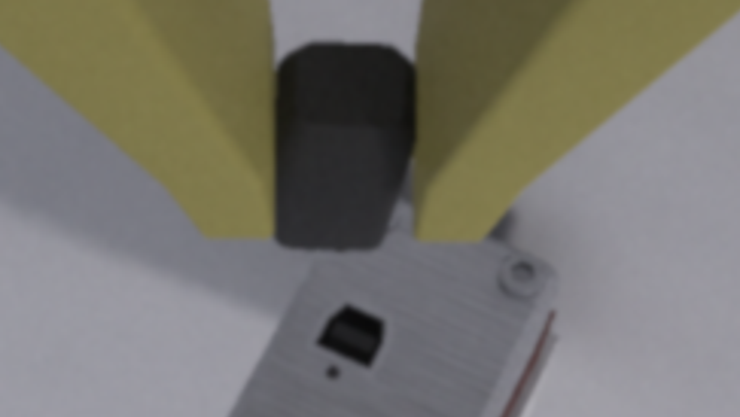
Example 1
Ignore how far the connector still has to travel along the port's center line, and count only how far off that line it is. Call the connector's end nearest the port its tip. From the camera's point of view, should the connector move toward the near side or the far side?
Toward the near side.
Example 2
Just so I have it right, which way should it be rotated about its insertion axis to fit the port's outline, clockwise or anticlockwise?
Clockwise
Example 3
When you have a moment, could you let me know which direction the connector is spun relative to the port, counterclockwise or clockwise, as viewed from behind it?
Counterclockwise
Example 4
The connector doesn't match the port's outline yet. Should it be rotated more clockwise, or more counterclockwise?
It should be rotated more clockwise.
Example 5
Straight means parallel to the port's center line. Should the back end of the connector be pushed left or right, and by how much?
Left, 2°
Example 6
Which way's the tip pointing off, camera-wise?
Away from the camera.
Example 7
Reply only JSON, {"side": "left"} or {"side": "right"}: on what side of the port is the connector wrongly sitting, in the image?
{"side": "left"}
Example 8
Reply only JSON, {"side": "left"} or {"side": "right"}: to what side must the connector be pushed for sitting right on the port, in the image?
{"side": "right"}
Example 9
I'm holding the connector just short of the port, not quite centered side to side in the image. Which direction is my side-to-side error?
Leftward.
